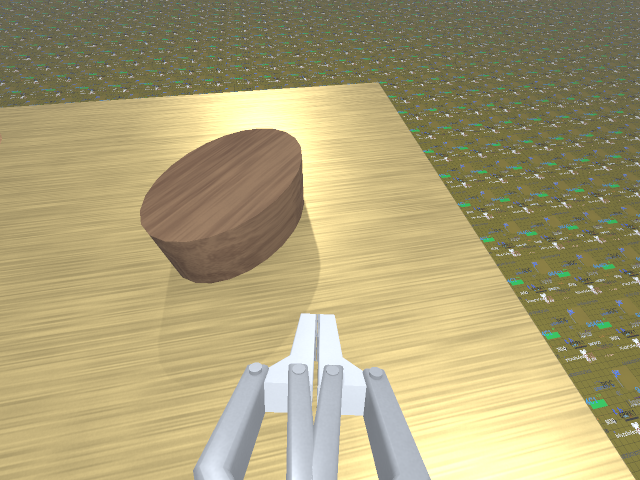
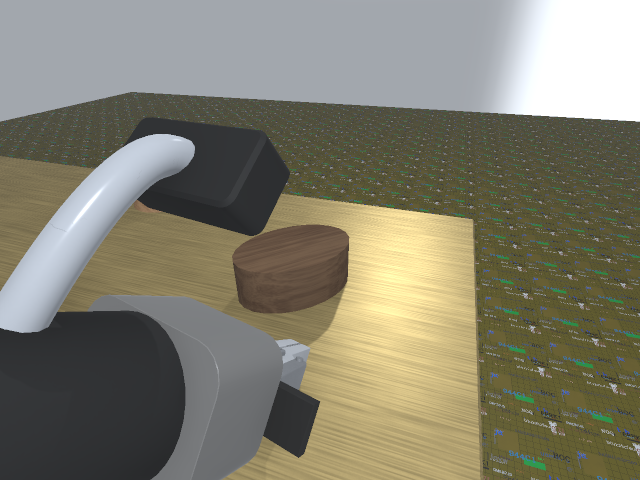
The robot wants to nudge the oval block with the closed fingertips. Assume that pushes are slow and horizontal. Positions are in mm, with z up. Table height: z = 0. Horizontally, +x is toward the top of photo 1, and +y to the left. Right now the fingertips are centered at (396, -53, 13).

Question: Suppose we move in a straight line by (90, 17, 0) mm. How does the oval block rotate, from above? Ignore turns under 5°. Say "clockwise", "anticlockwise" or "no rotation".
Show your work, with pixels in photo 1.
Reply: The push goes from (317, 325) to (293, 195).
In photo 1, it goes mostly up.
The center of mass is at (237, 200). Projected to the push's height, it's at (239, 209).
The push's line passes right of the center of mass.
Pushing up, right of the center of mass, turns it counterclockwise.
Answer: anticlockwise

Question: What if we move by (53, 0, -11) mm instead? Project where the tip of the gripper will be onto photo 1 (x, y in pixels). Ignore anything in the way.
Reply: (317, 249)

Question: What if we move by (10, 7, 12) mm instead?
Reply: (303, 295)

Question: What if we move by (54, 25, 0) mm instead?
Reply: (276, 237)

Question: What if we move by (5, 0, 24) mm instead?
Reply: (318, 296)
